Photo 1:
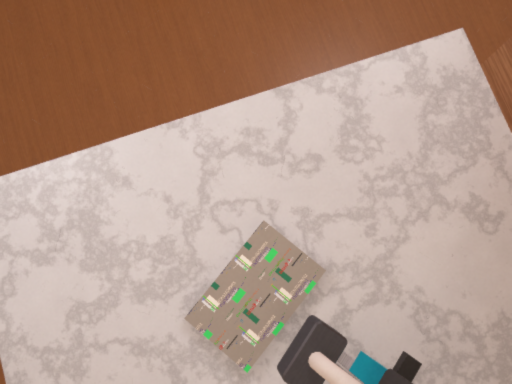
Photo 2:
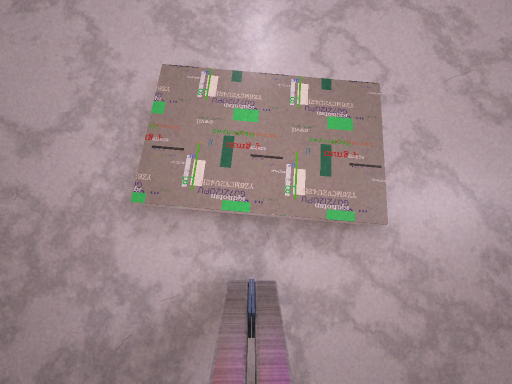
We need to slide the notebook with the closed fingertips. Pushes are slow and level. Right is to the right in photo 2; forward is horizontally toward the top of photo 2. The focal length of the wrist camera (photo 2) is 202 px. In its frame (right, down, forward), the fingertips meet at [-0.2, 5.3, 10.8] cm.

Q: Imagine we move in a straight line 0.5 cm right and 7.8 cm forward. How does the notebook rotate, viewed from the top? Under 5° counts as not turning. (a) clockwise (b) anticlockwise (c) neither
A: c

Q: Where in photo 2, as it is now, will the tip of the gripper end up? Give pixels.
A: [260, 154]

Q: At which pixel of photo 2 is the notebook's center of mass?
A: [265, 142]

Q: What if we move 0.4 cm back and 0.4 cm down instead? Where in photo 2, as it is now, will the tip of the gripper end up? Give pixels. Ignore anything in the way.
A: [251, 295]
